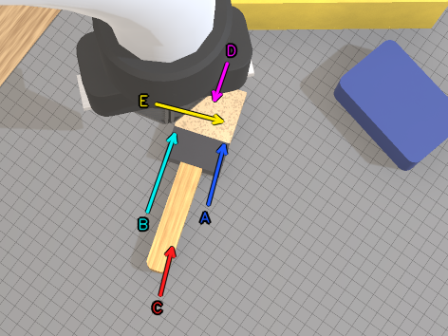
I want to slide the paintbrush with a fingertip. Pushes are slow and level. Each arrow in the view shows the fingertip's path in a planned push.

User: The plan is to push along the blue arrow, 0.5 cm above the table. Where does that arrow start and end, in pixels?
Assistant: From (208, 204) to (223, 145)

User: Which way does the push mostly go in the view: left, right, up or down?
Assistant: up

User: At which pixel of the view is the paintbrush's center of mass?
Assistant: (193, 160)

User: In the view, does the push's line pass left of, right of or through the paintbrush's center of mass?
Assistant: Right of it

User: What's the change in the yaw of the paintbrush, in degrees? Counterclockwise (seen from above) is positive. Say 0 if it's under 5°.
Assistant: 20
